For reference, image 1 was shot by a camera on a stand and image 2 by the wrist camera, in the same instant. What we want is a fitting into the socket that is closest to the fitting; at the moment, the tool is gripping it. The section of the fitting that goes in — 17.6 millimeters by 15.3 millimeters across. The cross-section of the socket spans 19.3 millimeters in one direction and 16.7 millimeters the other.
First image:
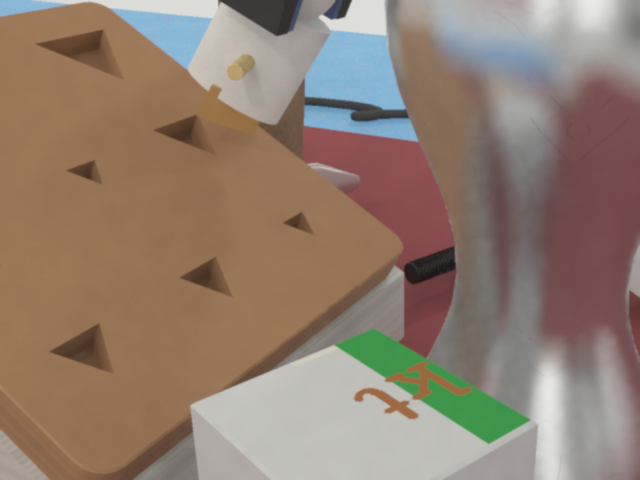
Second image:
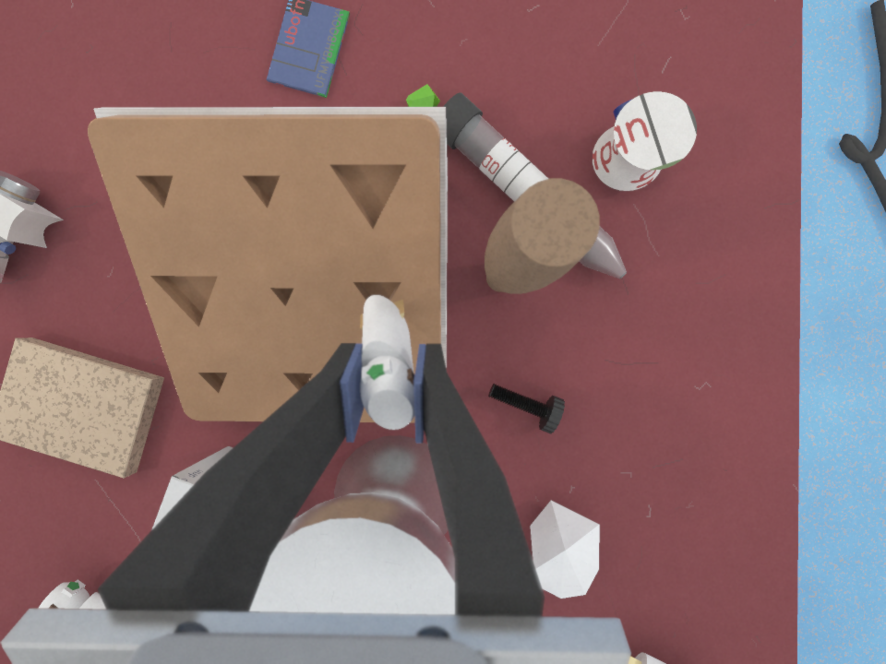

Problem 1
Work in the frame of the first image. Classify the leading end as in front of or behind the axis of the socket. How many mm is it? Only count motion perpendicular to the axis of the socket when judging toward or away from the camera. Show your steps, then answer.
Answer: The first image: leading end at [221, 116], socket at [189, 133]
The second image: leading end at [386, 316], socket at [378, 294]
Let g be the gap along the axis, d the offset away from the first image's camera, and s the offset to the right in the first image
s ≈ 6.8 mm
In the first image it looks 7.7 mm out along the axis: 0.83 g + 0.55 d - 0.01 s = 7.7
In the second image it looks 7.1 mm out along the axis: 0.45 g - 0.69 d + 0.57 s = 7.1
Solving: g = 8.7 mm, d = 1.0 mm
Final answer: behind, 1.0 mm
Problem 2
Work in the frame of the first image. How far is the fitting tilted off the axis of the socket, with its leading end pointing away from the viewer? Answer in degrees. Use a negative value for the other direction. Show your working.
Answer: Leading end at [221, 116]
20 mm back along its center line: [253, 58]
If it were straight, that would be at [244, 56]
The difference has a component of 3.0 px away from the viewer
At about 1.73 px/mm, that's 3.0 / 1.73 = 1.7 mm
Its back end leans asin(1.7 / 20) = 5° that way, so its leading end points toward the viewer
Final answer: -5
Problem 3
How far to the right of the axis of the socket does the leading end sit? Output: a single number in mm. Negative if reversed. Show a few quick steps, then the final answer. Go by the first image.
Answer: Leading end at [221, 116], socket at [189, 133]
Gap along the axis ≈ 8.7 mm
Pushed straight in, it lands at [212, 140]
Its miss has a component of 23.9 px to the right
Scale that way ≈ 3.53 px/mm
Offset = 23.9 / 3.53 = 6.8 mm
Final answer: +6.8
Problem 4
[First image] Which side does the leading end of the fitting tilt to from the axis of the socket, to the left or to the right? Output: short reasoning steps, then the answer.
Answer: Leading end at [221, 116]
20 mm back along its center line: [253, 58]
If it were straight, that would be at [244, 56]
The difference has a component of 9.0 px to the right
At about 3.75 px/mm, that's 9.0 / 3.75 = 2.4 mm
Its back end leans asin(2.4 / 20) = 7° that way, so its leading end points to the left
Final answer: left
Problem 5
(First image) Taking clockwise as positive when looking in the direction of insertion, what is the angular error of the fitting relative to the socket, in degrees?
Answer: -19°
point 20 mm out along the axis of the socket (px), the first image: [210, 75]
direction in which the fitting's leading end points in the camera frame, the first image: [-0.49, 0.71, 0.50]
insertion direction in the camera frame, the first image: [-0.38, 0.71, 0.59]
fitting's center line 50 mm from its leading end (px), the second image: [390, 400]
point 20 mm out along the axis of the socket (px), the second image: [370, 318]
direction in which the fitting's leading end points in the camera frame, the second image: [-0.12, -0.54, 0.83]
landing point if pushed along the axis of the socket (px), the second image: [389, 306]
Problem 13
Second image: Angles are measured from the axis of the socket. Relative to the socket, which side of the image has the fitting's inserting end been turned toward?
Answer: Left
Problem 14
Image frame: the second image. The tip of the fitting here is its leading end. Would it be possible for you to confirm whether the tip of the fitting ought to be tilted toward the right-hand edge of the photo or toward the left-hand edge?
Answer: It ought to be tilted toward the right-hand edge.
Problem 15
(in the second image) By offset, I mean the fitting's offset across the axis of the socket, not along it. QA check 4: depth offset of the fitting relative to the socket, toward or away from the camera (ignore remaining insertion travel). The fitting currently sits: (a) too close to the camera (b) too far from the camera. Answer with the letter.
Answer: b
